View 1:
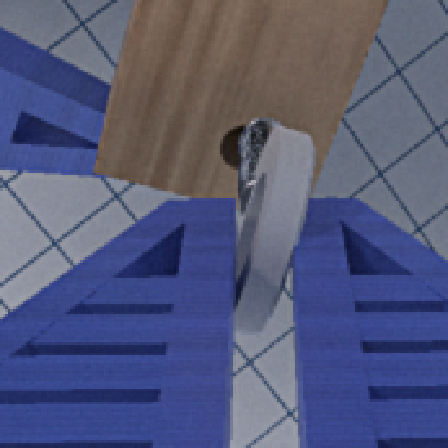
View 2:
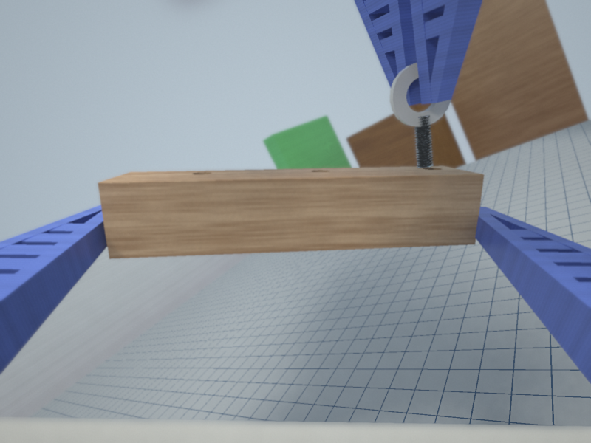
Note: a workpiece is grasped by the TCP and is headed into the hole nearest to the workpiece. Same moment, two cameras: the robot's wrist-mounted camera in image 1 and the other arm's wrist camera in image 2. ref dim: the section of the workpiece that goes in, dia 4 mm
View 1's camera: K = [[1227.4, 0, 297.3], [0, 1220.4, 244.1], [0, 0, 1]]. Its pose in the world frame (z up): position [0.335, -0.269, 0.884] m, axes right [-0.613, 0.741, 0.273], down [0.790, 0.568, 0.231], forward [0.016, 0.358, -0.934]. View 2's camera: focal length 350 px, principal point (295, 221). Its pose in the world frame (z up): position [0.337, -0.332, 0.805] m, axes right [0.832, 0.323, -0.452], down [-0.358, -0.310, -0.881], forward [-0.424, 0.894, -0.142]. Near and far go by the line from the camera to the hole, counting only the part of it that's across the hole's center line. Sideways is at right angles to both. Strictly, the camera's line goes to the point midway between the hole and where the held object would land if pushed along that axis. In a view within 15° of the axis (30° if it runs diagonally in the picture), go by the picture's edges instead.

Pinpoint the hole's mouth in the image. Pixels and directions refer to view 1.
(247, 148)

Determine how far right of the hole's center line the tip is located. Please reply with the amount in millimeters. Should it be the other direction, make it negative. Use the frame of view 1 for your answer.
1.3

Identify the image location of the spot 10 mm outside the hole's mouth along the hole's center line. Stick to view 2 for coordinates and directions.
(436, 126)

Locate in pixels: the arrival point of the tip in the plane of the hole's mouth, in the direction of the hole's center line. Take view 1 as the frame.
(264, 137)

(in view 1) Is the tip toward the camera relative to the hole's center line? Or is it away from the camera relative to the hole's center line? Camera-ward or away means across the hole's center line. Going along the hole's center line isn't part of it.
Toward

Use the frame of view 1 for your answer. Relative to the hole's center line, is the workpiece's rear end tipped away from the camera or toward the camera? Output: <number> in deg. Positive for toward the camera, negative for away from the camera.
10

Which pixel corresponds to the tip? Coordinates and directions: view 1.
(264, 140)

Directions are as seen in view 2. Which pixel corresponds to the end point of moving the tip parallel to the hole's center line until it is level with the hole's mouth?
(424, 168)

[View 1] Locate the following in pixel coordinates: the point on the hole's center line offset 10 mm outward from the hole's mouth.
(246, 221)

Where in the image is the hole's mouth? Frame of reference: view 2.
(432, 168)

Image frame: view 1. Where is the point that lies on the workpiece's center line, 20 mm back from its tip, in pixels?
(266, 253)

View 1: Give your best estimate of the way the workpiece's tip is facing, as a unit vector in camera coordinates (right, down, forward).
[-0.03, -0.44, 0.90]

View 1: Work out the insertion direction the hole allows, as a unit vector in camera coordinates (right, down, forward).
[-0.02, -0.60, 0.80]

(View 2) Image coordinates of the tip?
(425, 166)
